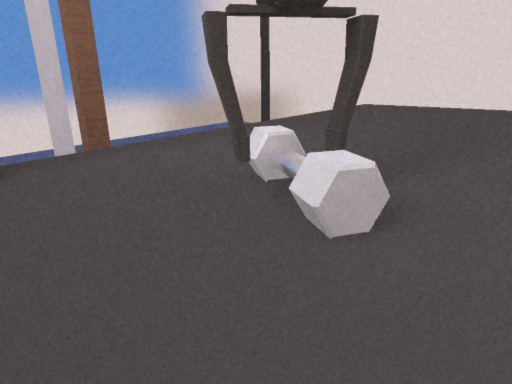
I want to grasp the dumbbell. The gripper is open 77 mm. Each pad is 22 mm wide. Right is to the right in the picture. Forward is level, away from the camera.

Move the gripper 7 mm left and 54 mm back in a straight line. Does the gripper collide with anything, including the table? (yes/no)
yes
